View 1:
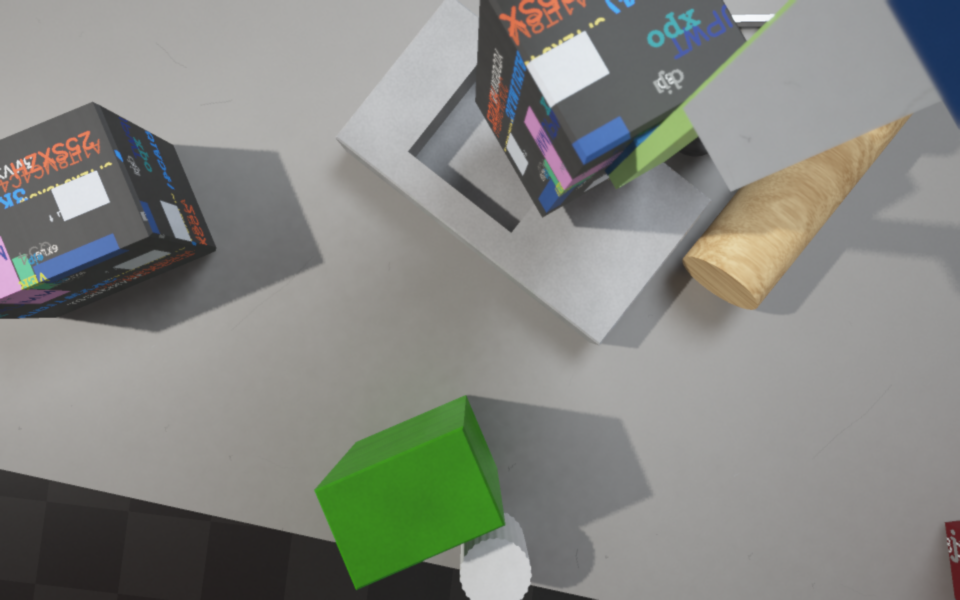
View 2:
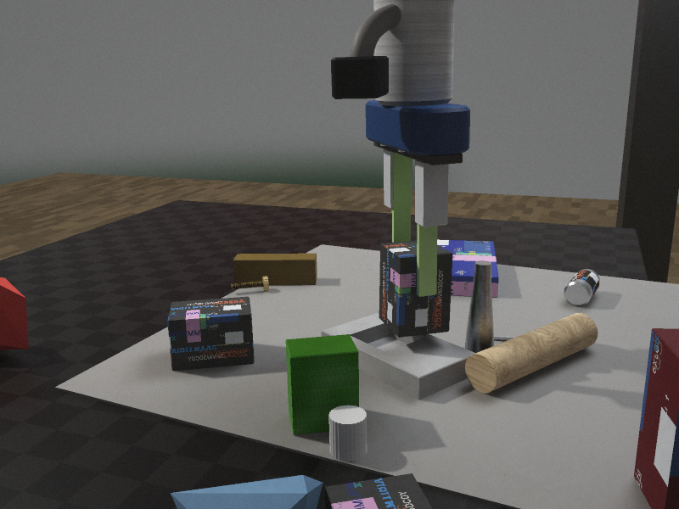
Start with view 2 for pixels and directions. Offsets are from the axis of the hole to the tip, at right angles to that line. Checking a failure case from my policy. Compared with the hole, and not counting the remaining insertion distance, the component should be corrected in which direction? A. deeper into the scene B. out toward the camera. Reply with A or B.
A

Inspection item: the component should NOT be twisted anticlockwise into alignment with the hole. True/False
False

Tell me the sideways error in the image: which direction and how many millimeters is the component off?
Right, 18.8 mm
